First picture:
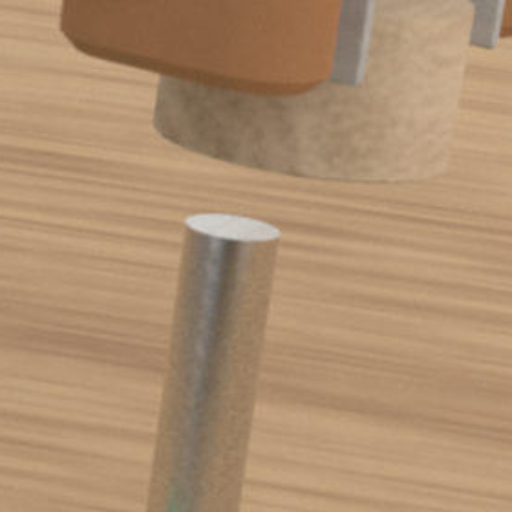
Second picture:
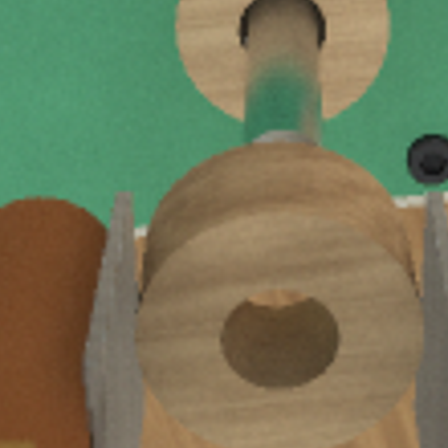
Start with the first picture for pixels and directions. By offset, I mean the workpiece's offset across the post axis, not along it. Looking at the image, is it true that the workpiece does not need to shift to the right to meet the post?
Yes
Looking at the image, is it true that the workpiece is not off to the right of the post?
No
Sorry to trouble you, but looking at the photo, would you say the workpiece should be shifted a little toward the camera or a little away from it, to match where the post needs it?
away
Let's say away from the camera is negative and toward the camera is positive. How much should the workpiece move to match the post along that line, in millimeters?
-2.9 mm
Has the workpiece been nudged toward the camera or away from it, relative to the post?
Toward it
